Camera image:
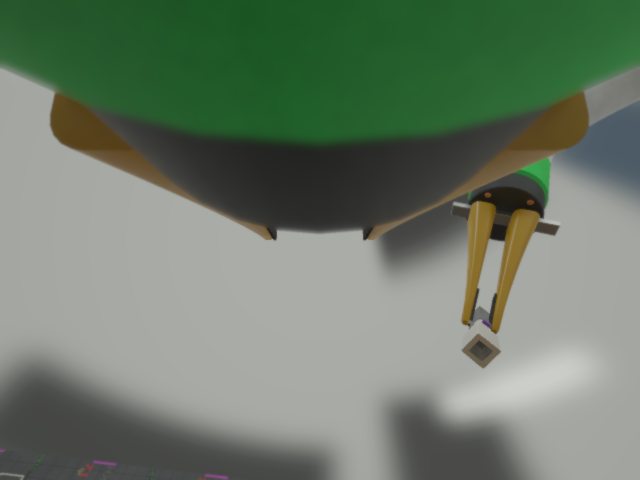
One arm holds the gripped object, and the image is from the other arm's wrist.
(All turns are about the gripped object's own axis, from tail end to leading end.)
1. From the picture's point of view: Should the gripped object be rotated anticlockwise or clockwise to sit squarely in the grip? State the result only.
anticlockwise
